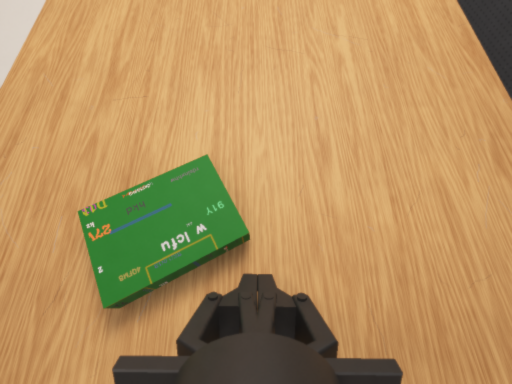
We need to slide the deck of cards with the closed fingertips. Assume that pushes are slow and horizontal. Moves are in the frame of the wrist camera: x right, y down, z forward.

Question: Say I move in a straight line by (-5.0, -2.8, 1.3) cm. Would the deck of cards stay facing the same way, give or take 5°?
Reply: Yes
